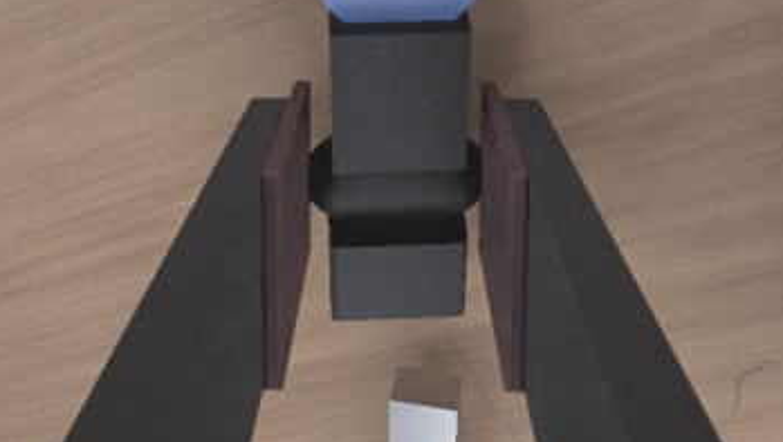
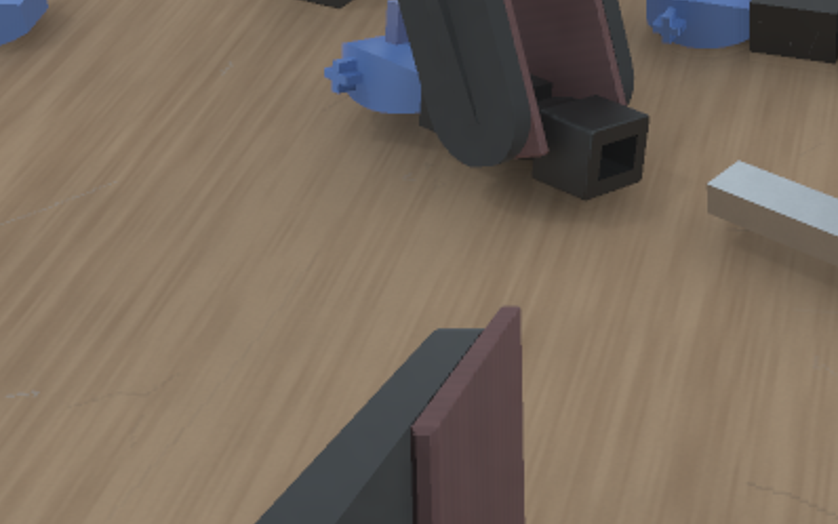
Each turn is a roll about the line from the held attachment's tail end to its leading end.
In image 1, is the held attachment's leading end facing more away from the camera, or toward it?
away
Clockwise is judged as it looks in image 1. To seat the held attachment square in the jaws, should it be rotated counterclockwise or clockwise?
clockwise
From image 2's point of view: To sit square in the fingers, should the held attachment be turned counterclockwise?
yes
